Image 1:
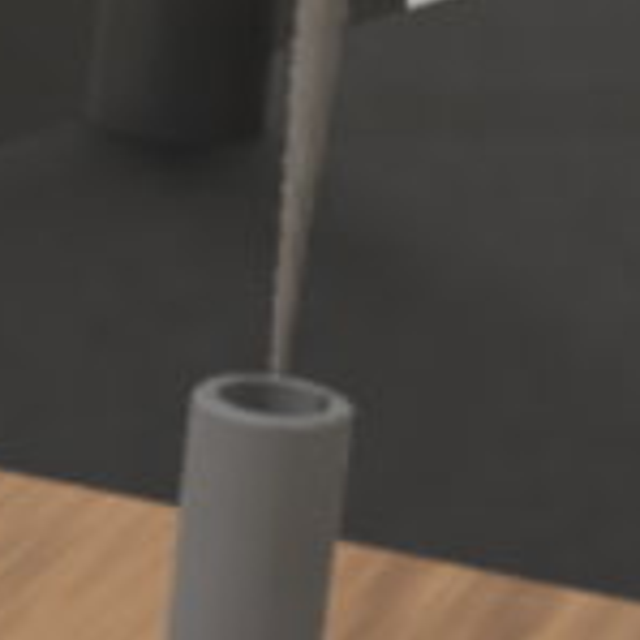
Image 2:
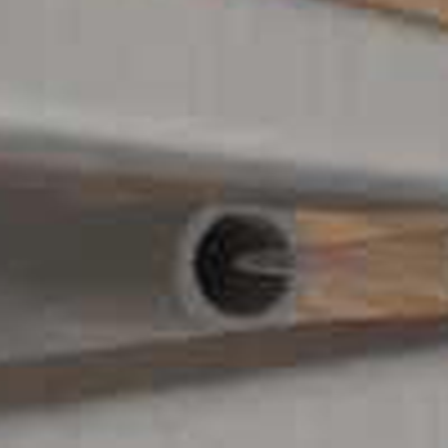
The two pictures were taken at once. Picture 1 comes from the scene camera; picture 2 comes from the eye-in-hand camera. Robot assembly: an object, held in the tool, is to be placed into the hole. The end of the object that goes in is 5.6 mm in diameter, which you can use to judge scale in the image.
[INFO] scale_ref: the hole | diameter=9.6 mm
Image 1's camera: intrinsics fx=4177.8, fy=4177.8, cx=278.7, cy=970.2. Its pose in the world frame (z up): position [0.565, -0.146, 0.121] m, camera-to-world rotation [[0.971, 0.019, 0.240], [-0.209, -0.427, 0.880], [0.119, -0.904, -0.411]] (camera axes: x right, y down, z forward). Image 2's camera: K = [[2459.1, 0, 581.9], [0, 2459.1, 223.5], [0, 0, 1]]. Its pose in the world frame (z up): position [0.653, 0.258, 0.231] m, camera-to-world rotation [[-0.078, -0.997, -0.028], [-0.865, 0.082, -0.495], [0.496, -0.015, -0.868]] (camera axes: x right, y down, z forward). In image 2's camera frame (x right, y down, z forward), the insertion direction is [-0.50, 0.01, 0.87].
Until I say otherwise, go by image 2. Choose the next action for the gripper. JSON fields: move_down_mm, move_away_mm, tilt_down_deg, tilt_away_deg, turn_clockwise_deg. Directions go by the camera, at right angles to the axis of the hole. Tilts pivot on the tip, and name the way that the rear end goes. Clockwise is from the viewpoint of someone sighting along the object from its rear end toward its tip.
{"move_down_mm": 0.2, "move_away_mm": 1.0, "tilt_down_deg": 0, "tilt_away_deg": 1, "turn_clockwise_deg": 0}
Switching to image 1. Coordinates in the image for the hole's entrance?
(273, 398)
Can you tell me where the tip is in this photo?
(276, 379)
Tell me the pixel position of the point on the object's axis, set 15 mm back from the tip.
(298, 199)
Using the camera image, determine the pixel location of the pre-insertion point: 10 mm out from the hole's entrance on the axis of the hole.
(288, 279)
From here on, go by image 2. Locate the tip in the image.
(239, 262)
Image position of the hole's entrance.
(243, 264)
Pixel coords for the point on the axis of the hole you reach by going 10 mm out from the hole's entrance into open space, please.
(287, 264)
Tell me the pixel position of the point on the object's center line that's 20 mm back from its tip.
(326, 262)
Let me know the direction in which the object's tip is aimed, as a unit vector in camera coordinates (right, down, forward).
[-0.48, 0.01, 0.87]
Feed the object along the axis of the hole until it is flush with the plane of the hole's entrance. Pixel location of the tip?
(233, 262)
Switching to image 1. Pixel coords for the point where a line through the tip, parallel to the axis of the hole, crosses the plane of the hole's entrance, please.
(274, 395)
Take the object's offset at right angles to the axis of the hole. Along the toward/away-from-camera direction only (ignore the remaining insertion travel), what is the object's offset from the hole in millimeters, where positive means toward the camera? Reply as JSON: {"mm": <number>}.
{"mm": -1.0}
